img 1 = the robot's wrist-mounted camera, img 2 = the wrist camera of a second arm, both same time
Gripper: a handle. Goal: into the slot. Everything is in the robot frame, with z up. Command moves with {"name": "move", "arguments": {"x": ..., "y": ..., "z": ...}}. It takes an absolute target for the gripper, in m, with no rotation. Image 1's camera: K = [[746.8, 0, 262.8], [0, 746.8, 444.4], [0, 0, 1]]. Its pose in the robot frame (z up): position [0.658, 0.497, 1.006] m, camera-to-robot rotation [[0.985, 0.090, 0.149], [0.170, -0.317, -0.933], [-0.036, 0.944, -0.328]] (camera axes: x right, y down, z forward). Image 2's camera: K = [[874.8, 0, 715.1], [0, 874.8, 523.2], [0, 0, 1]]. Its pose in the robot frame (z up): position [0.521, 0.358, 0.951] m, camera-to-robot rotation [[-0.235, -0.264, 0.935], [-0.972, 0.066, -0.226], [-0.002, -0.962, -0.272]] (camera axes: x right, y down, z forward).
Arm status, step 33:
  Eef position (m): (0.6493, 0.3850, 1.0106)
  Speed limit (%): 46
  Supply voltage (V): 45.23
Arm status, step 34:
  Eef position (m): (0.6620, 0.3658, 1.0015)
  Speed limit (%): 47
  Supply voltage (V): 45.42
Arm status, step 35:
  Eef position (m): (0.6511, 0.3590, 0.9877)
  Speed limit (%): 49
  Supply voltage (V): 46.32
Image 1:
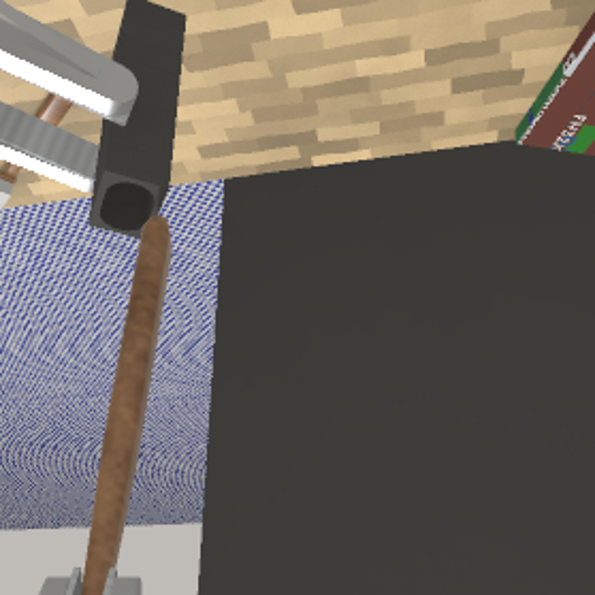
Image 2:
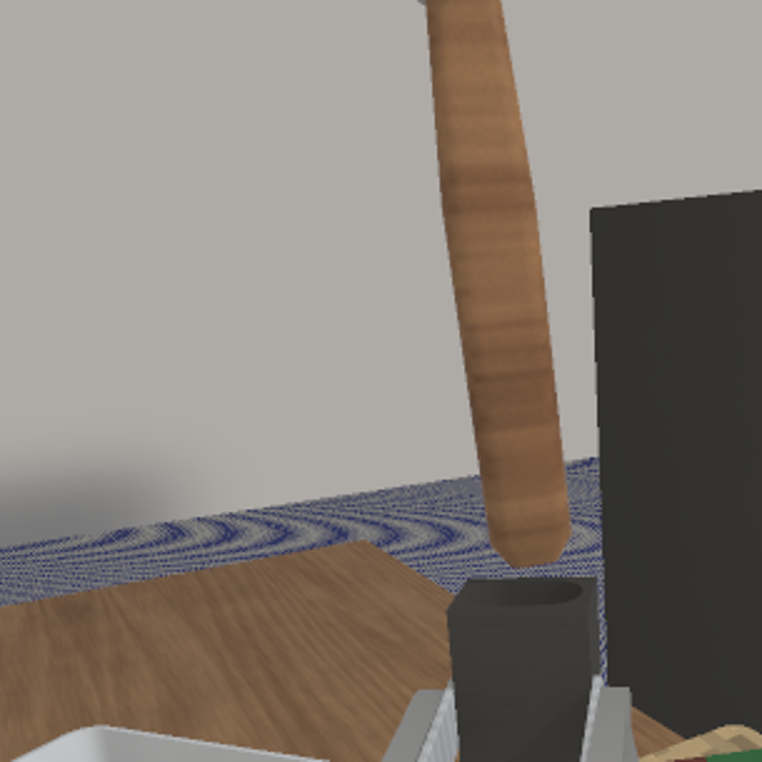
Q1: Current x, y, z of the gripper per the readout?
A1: (0.6511, 0.3590, 0.9877)
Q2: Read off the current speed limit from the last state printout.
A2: 49%
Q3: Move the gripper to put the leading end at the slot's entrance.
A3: {"name": "move", "arguments": {"x": 0.6438, "y": 0.3607, "z": 0.9853}}
